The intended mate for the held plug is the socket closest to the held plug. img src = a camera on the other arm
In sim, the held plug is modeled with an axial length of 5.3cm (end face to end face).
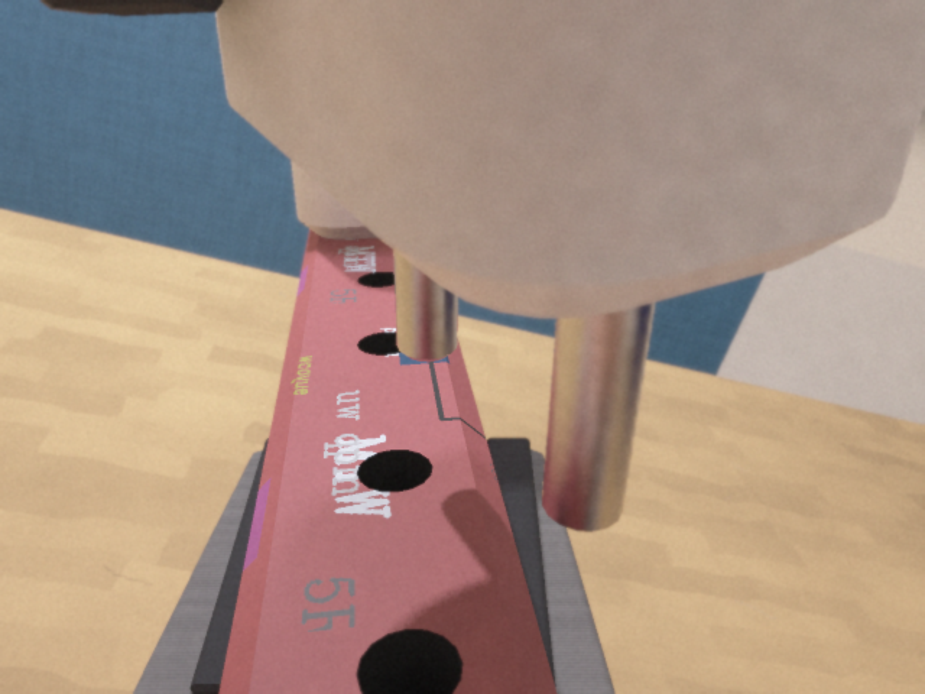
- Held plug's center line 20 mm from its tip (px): [505, 94]
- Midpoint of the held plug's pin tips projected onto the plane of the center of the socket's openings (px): [493, 524]
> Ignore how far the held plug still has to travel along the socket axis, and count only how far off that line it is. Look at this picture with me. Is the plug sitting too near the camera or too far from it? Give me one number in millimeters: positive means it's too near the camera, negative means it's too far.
-2.4 mm
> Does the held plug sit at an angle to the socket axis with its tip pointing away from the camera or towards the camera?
Away
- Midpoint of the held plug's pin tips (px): [493, 418]
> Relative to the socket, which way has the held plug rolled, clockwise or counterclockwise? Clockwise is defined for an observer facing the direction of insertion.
Counterclockwise
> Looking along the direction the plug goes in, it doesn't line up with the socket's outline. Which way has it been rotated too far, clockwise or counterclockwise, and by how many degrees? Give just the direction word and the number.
counterclockwise 21
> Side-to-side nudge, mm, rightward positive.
-6.2 mm
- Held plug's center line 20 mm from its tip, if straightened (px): [491, 87]
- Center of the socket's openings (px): [401, 552]
